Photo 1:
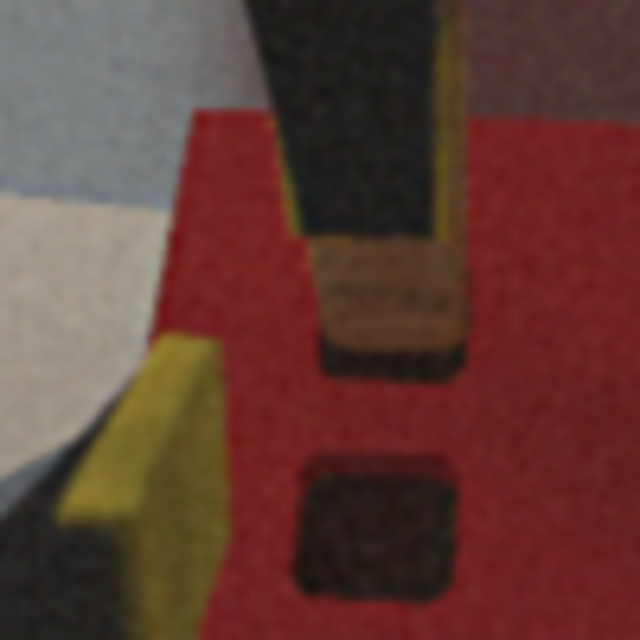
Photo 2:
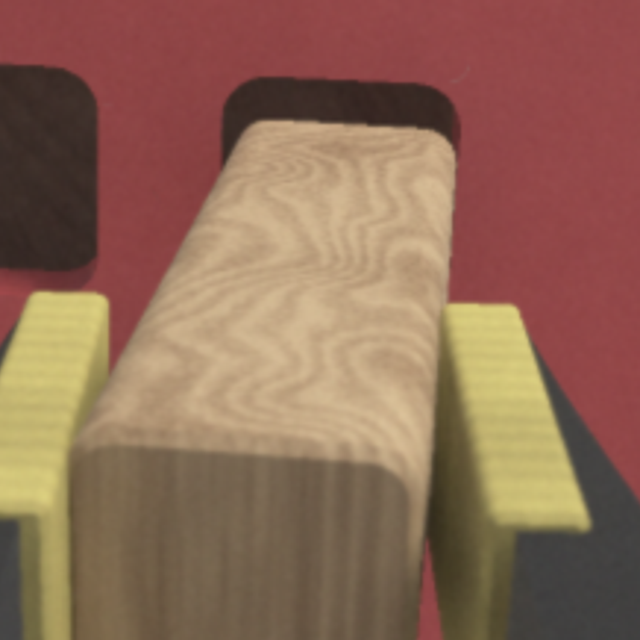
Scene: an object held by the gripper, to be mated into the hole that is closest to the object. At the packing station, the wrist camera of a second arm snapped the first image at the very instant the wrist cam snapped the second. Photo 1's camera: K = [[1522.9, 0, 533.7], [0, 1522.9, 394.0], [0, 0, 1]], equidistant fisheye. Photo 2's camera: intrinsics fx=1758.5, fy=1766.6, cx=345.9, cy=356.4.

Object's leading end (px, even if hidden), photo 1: [397, 288]
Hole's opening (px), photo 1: [393, 316]
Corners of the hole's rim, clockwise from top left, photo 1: [325, 251], [473, 256], [465, 385], [309, 379]
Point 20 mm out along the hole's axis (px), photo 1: [387, 240]
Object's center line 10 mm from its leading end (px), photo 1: [394, 256]
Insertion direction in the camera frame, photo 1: [-0.04, 0.49, 0.87]
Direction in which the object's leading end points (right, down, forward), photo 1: [-0.03, 0.40, 0.92]
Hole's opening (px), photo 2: [337, 196]
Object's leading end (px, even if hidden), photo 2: [343, 228]
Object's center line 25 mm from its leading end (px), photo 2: [317, 320]
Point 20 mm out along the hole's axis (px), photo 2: [342, 263]
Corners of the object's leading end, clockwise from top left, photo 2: [245, 124], [449, 136], [437, 329], [242, 316]
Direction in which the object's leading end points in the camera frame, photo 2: [0.08, -0.37, 0.93]
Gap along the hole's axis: 7.2 mm
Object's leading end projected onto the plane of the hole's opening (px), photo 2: [341, 206]
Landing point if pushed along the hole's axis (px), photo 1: [399, 313]
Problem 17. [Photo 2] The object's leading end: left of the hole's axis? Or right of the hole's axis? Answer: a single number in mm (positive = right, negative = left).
+0.4
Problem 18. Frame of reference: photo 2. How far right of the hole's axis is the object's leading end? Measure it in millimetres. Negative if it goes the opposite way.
+0.4
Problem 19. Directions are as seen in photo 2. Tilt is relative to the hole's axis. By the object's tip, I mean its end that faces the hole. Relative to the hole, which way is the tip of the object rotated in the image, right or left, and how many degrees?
Right, 6.3 degrees
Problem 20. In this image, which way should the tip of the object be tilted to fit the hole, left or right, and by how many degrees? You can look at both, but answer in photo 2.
Left, 6.3 degrees
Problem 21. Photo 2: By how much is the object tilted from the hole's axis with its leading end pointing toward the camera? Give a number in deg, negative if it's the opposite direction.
-1.0
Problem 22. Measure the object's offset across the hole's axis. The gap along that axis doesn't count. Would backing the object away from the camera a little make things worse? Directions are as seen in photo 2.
Yes
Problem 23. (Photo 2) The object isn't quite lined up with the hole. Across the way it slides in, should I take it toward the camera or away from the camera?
toward
